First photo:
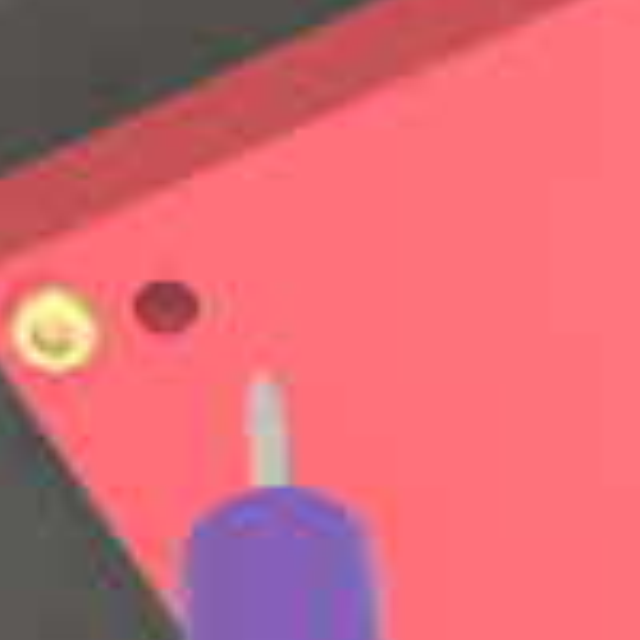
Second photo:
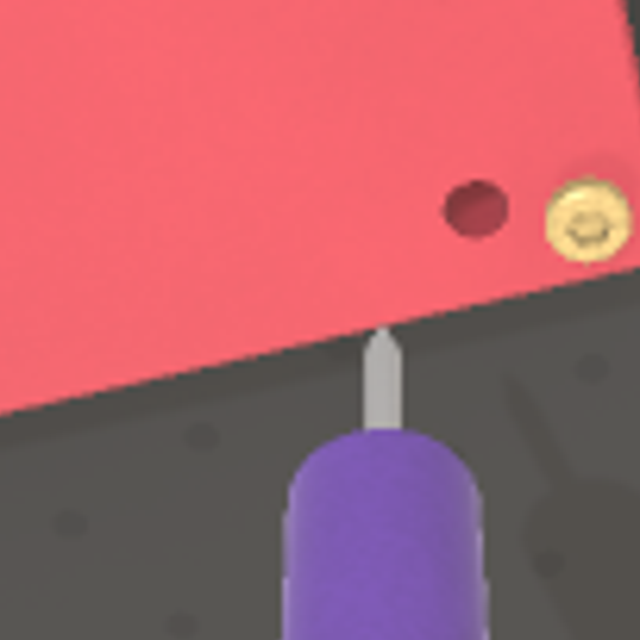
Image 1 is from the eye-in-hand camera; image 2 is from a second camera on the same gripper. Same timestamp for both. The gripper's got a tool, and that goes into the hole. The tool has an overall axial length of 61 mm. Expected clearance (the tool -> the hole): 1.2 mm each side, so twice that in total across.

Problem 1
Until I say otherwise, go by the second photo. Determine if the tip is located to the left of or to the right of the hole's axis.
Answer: left

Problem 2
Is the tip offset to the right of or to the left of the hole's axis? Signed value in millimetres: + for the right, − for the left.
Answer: -7.0

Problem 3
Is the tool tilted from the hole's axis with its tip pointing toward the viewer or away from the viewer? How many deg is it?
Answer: away, 1°

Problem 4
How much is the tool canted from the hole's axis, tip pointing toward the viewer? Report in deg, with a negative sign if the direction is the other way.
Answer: -1

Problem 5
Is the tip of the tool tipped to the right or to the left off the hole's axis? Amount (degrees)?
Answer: right, 1°

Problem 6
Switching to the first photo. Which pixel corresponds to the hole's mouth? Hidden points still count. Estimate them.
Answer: [165, 308]

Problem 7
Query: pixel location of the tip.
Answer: [261, 372]

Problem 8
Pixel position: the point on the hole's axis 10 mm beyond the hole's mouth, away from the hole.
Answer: [162, 387]

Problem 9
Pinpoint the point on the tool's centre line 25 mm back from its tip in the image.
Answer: [280, 617]

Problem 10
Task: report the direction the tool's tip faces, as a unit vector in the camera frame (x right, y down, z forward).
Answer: [-0.07, -0.63, 0.78]

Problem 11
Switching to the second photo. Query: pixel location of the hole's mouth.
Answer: [476, 209]

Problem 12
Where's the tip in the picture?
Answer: [382, 327]

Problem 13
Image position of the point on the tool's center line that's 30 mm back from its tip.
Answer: [384, 611]

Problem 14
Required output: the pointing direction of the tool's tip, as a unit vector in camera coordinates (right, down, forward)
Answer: [-0.01, -0.61, 0.79]

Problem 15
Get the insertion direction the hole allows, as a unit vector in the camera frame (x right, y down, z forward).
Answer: [-0.04, -0.62, 0.78]

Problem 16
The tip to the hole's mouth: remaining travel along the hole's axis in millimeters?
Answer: 12.7 mm

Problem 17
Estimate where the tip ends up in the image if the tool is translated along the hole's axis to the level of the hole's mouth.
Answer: [376, 229]

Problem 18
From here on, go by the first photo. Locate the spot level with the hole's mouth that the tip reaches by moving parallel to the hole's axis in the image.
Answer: [258, 270]
